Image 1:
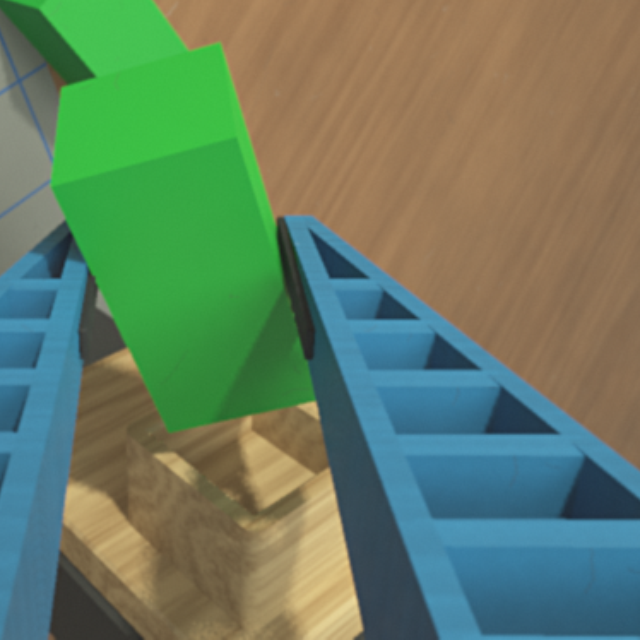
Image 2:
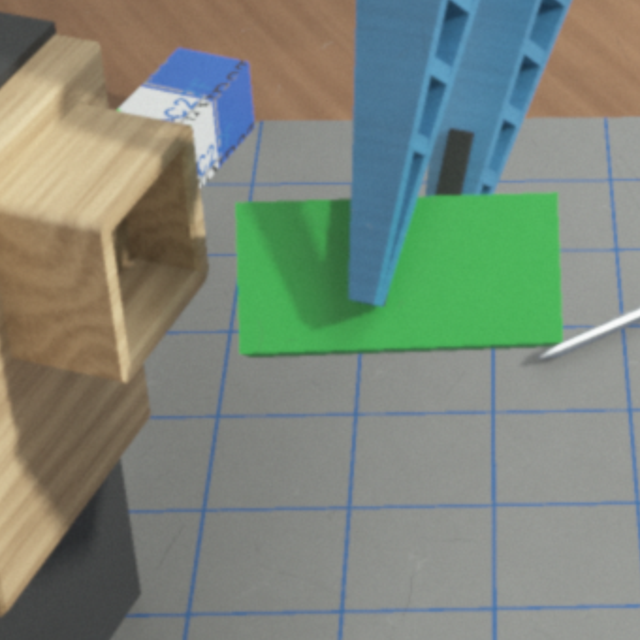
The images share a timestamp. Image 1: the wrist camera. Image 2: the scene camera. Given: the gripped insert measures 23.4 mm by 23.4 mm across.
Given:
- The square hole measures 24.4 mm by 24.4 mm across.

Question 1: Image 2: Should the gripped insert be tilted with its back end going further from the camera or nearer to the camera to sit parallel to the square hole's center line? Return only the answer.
Nearer
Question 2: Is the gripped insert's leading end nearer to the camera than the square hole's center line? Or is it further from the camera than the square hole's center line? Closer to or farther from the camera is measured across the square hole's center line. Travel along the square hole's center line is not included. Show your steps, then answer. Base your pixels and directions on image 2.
Image 2: tip at x=243, y=282, square hole at x=158, y=252
Image 1: tip at x=235, y=358, square hole at x=254, y=436
Let g be the gap along the axis, d the offset away from image 2's camera, and s the offset downward in image 2
s ≈ 1.9 mm
In image 2 it looks 14.1 mm out along the axis: 0.91 g + 0.41 d = 14.1
In image 1 it looks -3.5 mm across the axis (right is positive): -0.99 d - 0.12 s = -3.5
Solving: g = 14.0 mm, d = 3.3 mm
So: Further
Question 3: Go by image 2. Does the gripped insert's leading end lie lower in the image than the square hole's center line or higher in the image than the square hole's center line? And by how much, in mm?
1.9 mm lower
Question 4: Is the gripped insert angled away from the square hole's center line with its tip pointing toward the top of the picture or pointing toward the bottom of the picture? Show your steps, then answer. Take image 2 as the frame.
Tip at x=243, y=282
30 mm back along its center line: x=432, y=276
If it were straight, that would be at x=420, y=318
The difference has a component of 44.8 px toward the top of the picture
At about 6.32 px/mm, that's 44.8 / 6.32 = 7.1 mm
Its back end leans asin(7.1 / 30) = 14° that way, so its tip points toward the bottom of the picture
So: Down
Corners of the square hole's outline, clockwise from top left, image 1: x=150, y=430, x=253, y=375, x=360, y=442, x=254, y=511
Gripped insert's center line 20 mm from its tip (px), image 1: x=202, y=271
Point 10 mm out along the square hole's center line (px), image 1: x=256, y=385
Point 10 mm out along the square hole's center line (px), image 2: x=215, y=264
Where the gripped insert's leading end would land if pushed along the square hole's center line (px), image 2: x=164, y=266
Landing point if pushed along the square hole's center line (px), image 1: x=233, y=429
